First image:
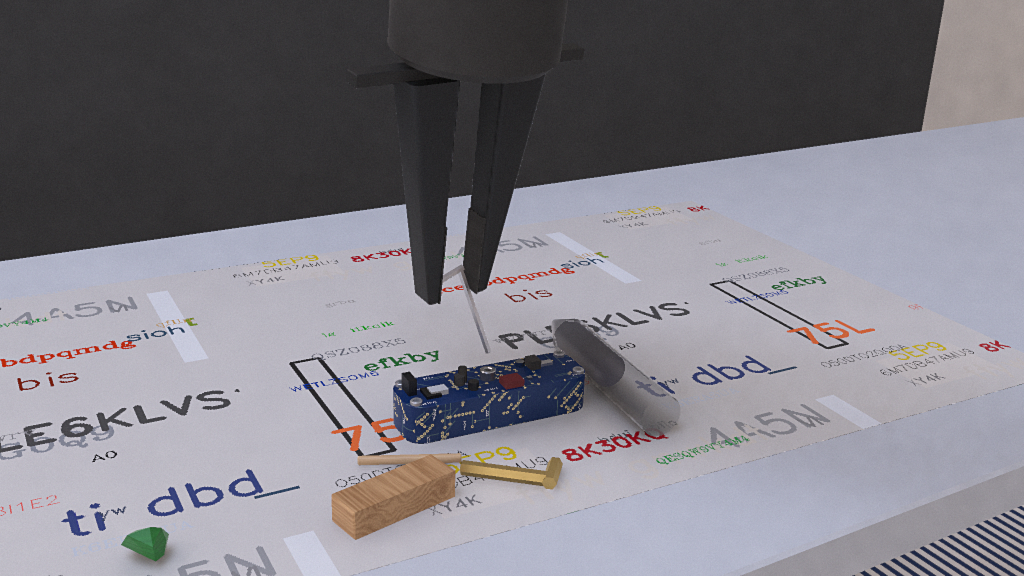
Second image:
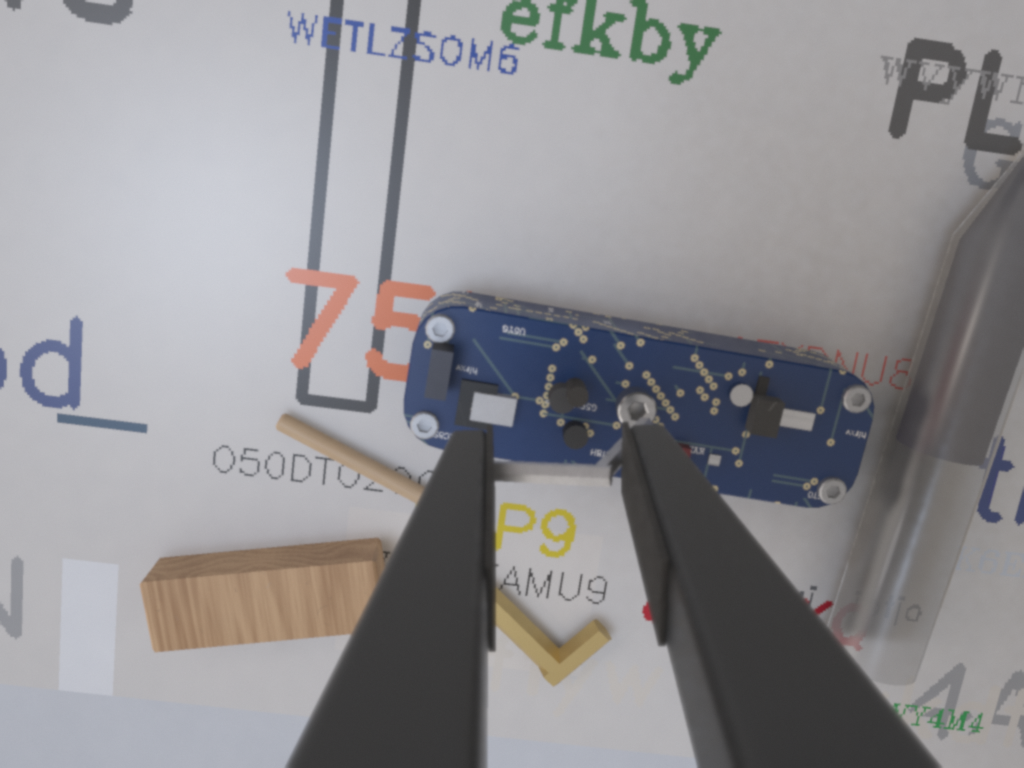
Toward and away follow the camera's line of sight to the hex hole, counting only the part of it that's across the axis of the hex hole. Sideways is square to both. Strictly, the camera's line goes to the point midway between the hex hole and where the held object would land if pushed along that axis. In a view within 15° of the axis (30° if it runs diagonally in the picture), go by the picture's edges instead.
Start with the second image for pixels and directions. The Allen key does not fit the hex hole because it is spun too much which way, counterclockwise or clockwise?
counterclockwise
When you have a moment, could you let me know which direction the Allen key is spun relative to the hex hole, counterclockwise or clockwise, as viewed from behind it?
Counterclockwise
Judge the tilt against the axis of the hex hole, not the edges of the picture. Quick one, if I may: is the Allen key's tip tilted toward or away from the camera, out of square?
Away
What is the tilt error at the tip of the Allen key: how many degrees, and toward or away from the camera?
14° away from the camera
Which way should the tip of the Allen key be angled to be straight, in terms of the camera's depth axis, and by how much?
Toward the camera, 14°
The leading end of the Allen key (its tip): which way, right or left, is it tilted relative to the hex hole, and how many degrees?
Right, 12°
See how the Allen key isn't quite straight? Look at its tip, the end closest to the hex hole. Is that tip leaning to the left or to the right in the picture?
Right
